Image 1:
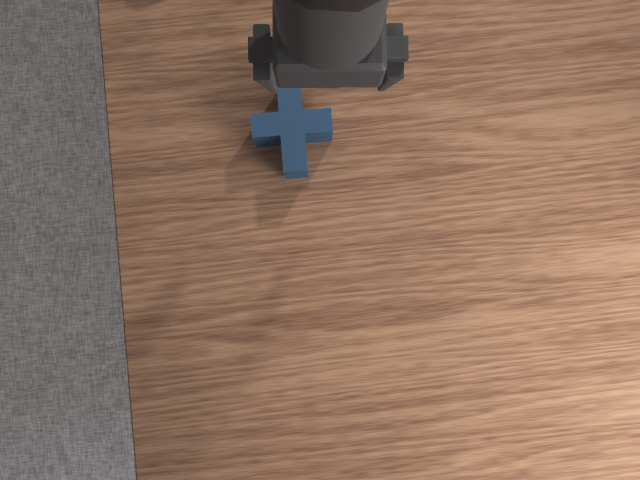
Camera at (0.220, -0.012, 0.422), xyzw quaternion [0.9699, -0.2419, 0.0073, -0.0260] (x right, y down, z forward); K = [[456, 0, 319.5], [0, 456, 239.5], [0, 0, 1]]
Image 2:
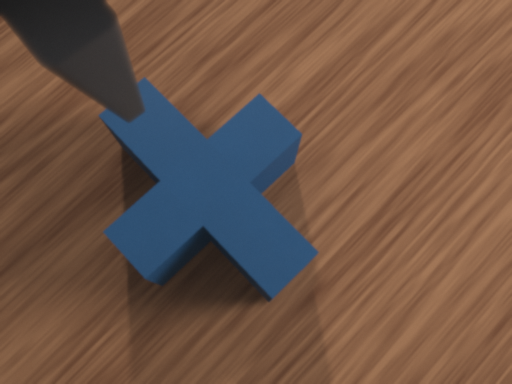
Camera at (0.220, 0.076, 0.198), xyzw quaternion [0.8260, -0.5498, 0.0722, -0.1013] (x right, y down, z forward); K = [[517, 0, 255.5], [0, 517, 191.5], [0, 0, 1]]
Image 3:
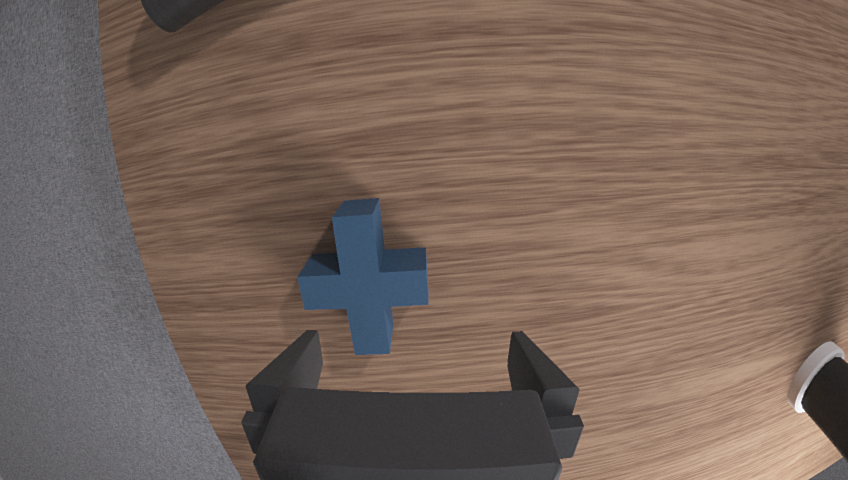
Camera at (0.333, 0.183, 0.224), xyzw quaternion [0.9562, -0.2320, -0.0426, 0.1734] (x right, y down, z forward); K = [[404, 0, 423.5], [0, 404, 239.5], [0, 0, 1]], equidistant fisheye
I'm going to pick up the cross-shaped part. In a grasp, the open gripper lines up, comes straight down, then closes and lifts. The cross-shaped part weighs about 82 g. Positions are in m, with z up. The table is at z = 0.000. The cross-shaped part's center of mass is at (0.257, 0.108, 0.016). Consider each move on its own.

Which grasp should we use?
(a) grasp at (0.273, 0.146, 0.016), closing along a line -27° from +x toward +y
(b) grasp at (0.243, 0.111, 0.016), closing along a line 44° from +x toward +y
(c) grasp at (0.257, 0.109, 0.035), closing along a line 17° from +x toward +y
(a)

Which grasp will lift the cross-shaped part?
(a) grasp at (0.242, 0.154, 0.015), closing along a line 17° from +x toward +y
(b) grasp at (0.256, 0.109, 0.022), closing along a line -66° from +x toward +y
(b)

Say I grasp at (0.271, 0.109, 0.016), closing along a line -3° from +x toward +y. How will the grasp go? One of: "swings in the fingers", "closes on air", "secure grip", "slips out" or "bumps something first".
bumps something first
